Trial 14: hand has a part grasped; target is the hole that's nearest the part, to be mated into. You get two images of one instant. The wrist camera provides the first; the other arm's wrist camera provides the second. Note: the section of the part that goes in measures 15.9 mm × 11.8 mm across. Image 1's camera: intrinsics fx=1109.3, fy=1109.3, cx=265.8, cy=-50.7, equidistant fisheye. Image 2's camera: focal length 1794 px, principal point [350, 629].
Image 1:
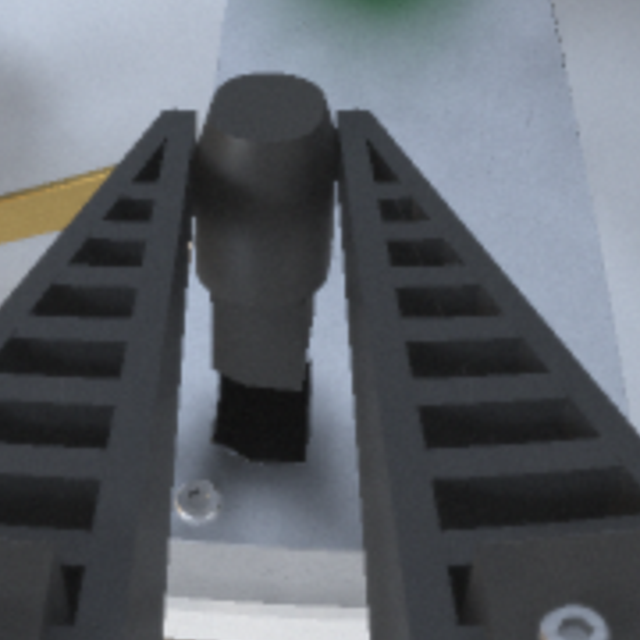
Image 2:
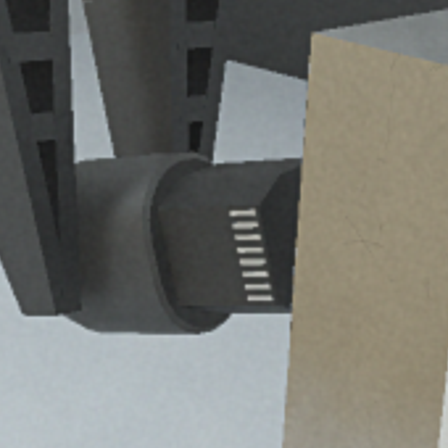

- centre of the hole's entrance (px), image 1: [262, 407]
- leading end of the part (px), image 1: [263, 347]
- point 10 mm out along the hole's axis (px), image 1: [263, 370]
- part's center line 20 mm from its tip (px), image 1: [265, 225]
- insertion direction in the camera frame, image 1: [-0.01, 0.80, 0.59]
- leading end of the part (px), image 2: [299, 240]
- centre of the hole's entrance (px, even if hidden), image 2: [366, 220]
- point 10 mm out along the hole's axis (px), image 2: [294, 198]
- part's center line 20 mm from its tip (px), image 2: [166, 244]
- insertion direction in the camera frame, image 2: [0.80, 0.35, -0.49]
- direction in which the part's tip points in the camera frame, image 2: [0.80, 0.10, -0.59]
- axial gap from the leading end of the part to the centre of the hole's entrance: 9 mm
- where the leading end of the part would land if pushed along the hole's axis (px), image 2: [362, 260]
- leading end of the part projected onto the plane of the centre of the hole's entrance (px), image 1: [262, 380]
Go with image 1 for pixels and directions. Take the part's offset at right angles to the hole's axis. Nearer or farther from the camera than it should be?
farther
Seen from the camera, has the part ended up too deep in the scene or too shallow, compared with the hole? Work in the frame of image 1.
Too deep
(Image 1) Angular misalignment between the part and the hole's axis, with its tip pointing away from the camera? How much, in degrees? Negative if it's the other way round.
-15
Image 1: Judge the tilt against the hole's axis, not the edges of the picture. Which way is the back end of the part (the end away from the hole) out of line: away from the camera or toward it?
Away from the camera
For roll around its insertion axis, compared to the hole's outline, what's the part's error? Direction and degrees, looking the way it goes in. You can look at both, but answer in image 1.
Clockwise 4°
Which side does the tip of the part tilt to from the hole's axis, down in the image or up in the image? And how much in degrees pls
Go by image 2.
15 deg up
